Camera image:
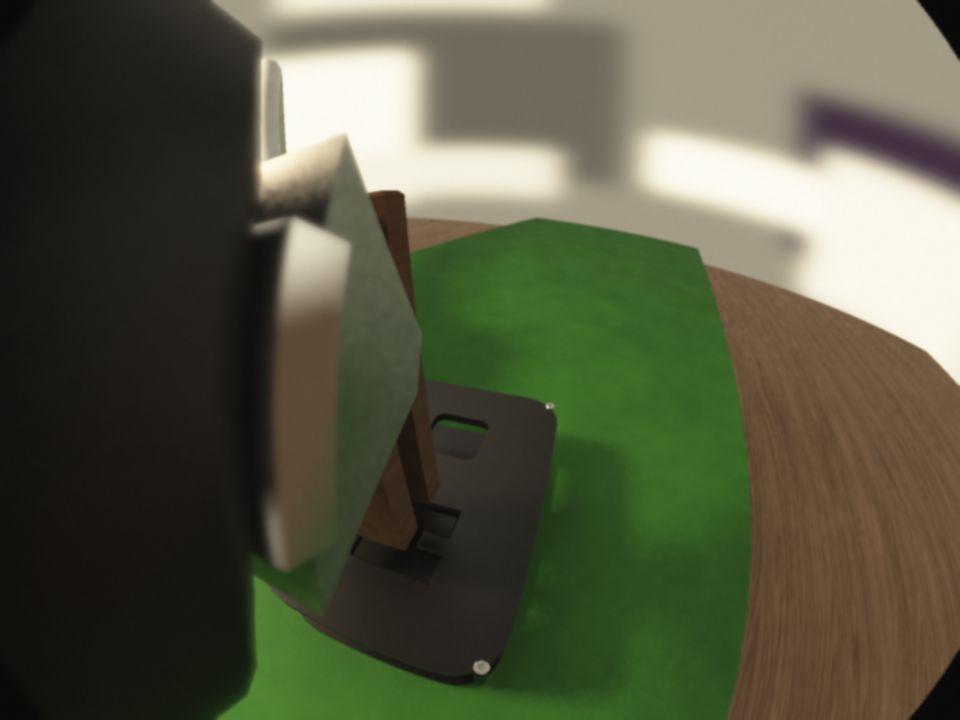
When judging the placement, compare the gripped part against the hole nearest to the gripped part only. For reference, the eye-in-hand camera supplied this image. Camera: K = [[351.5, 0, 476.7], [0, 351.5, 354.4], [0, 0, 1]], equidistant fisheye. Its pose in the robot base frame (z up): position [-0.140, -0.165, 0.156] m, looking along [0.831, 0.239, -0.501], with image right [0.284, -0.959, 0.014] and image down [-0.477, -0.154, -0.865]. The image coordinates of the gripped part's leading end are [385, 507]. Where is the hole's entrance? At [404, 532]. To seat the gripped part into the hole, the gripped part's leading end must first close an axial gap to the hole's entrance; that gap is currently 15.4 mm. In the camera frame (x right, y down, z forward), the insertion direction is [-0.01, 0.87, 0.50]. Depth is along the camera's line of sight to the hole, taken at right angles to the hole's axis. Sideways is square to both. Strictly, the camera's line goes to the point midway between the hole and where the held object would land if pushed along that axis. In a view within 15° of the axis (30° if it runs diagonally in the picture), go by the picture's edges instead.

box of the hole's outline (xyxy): [352, 491, 455, 581]
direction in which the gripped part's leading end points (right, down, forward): [0.05, 0.91, 0.41]
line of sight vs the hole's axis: 32.1°
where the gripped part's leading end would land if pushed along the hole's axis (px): [392, 530]
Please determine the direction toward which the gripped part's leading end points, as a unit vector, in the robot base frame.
[-0.08, -0.09, -0.99]
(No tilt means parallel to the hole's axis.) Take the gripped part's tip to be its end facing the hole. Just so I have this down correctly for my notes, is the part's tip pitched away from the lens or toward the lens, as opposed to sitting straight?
Toward
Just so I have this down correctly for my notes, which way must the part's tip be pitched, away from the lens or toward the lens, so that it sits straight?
Away
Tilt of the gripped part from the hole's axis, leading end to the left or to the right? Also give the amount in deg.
right, 1.4°
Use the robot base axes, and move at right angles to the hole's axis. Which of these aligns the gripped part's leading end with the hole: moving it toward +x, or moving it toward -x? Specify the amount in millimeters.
+x, 0.8 mm
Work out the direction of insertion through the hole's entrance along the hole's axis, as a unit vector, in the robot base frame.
[0.00, 0.00, -1.00]
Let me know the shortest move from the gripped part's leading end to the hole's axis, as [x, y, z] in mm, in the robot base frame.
[0.8, -4.7, 0.0]
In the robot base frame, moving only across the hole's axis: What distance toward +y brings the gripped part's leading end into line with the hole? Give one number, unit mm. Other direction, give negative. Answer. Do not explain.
-4.7
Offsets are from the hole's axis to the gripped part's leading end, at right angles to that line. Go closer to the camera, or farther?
Closer.
